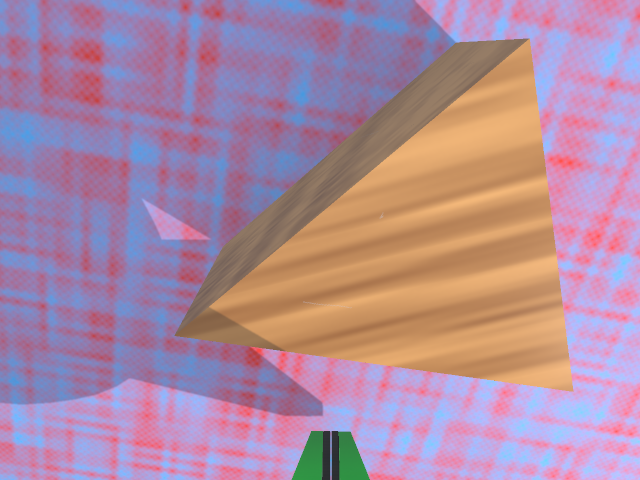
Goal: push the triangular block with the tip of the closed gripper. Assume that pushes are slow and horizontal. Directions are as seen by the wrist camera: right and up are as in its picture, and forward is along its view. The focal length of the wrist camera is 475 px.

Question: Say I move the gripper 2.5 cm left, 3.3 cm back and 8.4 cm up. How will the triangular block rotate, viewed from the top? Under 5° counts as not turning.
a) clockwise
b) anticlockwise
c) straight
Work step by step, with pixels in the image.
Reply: The push goes from (330, 436) to (223, 121).
In the image, it goes mostly up.
The center of mass is at (401, 230). Projected to the push's height, it's at (393, 208).
The push's line passes left of the center of mass.
Pushing up, left of the center of mass, turns it clockwise.
Answer: a

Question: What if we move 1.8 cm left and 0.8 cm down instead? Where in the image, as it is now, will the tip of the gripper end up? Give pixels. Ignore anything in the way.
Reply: (268, 462)

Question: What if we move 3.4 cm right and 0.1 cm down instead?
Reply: (446, 439)
